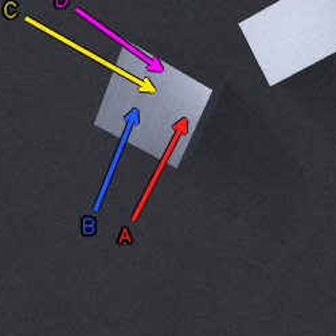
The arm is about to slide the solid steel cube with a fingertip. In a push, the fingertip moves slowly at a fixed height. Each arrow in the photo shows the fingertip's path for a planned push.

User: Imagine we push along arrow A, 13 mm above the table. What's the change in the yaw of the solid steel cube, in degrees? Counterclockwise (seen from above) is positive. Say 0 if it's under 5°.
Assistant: 32
